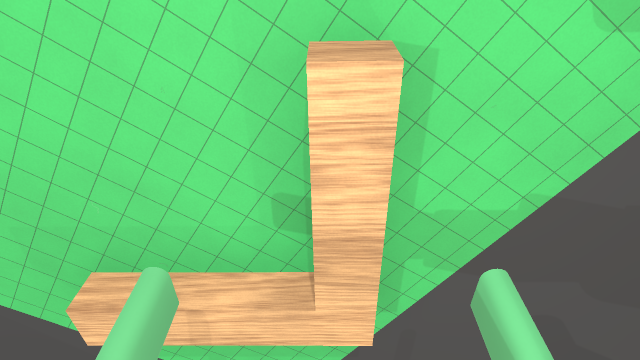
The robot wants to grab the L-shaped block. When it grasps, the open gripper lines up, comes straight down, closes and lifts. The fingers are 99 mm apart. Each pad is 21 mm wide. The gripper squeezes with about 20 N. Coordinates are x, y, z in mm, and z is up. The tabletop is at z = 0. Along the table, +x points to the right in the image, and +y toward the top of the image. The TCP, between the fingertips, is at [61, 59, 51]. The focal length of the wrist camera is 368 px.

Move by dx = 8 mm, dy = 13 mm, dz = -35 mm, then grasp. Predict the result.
It's held firmly, and lifts cleanly.

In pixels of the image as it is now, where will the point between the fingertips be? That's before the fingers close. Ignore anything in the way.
[346, 195]

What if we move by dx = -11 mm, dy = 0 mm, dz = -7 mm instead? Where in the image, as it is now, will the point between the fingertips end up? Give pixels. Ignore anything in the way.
[292, 272]

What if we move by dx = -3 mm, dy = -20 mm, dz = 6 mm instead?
[315, 340]

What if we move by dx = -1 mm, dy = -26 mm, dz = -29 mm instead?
[322, 275]

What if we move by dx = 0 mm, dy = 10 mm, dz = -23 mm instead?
[324, 220]
